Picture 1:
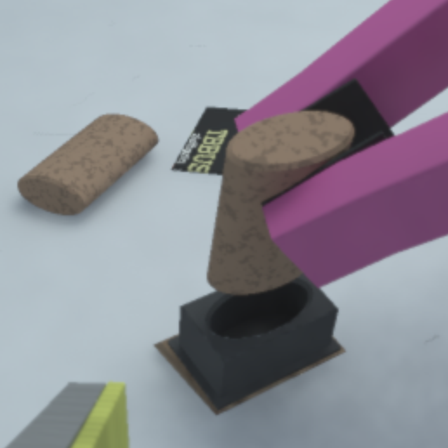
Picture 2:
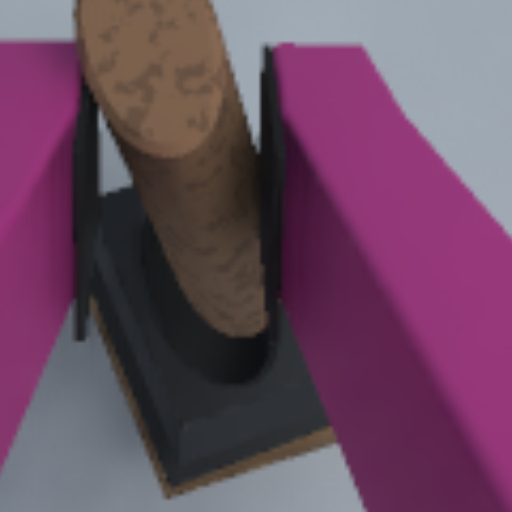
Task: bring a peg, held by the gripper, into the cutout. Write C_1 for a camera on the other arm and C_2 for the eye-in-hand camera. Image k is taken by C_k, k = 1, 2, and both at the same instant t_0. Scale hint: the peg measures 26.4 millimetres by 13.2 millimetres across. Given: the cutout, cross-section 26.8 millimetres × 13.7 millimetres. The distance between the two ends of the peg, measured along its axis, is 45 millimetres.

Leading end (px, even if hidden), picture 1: [260, 267]
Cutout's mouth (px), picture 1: [260, 306]
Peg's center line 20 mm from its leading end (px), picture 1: [273, 215]
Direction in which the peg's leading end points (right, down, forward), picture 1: [-0.16, 0.51, 0.84]
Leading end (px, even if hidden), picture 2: [223, 238]
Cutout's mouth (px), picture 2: [205, 283]
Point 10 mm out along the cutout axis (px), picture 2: [206, 248]
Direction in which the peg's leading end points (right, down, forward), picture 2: [0.15, 0.45, 0.88]
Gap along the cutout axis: 11.4 mm
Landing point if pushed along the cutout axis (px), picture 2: [220, 278]
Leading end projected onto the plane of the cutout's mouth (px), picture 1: [256, 300]

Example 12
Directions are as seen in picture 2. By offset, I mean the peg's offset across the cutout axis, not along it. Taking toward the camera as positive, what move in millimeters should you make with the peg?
0.7 mm

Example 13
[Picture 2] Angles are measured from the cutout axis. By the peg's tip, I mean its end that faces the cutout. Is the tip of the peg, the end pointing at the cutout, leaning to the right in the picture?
Yes

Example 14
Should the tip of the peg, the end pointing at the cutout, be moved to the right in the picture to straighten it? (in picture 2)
No

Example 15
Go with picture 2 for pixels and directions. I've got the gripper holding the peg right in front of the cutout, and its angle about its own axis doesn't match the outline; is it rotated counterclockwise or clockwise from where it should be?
It's rotated 8° clockwise from where it should be.

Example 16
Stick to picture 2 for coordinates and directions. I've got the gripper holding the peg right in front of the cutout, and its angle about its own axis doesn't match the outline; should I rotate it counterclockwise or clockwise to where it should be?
Rotate it 8° counterclockwise.

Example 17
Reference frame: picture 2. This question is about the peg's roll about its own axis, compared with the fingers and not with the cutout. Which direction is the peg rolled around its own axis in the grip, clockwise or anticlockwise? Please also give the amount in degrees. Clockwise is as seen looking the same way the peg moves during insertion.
Anticlockwise, 14°

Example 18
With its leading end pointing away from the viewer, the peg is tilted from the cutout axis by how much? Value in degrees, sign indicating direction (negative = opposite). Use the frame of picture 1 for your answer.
10

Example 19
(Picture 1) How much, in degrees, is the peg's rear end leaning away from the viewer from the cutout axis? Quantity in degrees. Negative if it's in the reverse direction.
-10
